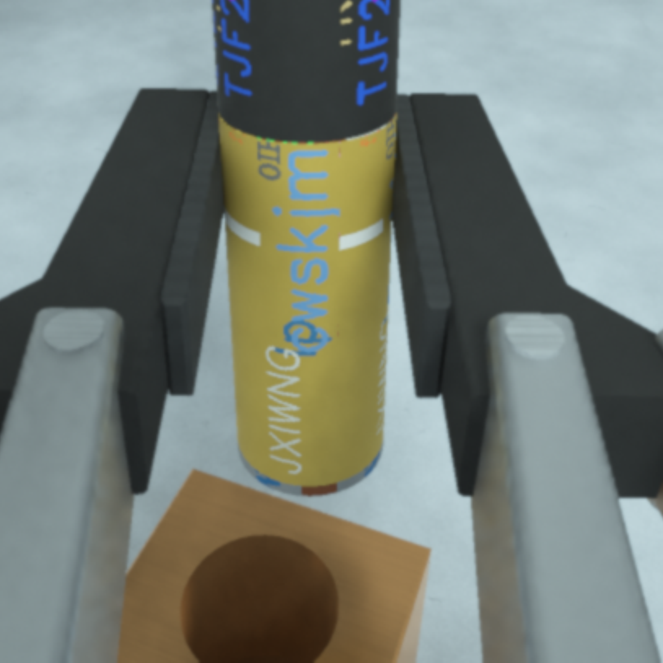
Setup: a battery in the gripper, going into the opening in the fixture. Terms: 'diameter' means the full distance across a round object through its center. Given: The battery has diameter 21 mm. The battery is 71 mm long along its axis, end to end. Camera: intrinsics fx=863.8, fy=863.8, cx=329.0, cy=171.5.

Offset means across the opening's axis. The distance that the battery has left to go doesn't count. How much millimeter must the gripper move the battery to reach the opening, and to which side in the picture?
7 mm to the left
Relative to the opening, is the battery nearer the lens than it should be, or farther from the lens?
Farther
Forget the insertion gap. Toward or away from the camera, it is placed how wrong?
Too far away from the camera
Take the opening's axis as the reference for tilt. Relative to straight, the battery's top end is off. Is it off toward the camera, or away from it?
away
